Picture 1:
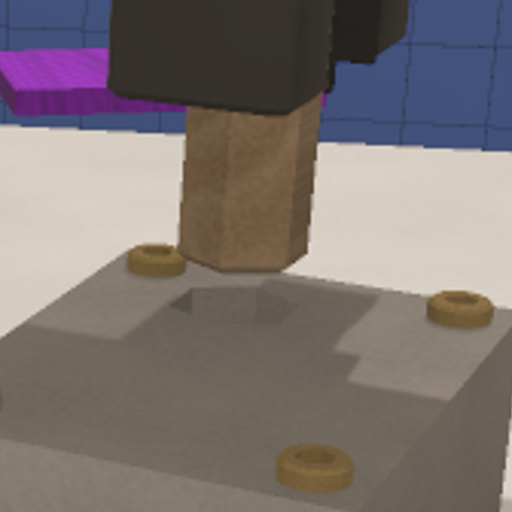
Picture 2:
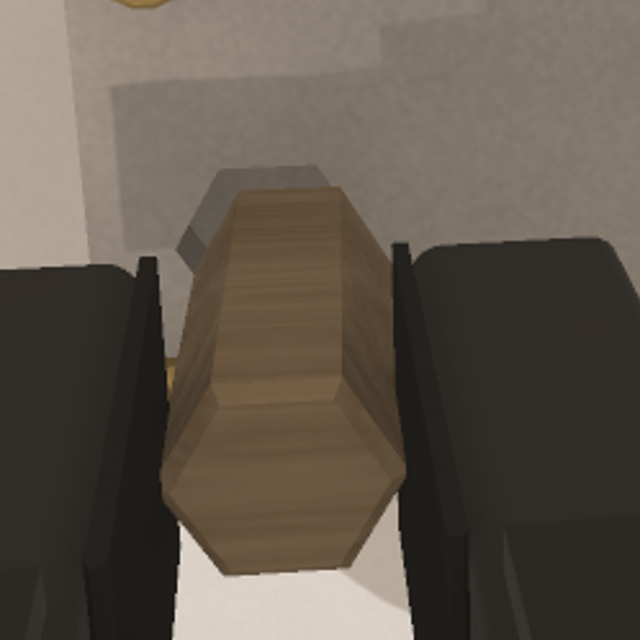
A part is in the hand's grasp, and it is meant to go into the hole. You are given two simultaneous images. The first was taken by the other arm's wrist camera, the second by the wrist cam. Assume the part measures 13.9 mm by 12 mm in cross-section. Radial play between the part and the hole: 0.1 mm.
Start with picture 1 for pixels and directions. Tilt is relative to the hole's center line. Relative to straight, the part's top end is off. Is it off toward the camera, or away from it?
away
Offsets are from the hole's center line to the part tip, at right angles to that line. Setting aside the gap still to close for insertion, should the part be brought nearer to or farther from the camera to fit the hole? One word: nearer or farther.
farther
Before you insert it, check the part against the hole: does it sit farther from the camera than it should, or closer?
Closer
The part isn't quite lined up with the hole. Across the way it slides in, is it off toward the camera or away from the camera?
toward
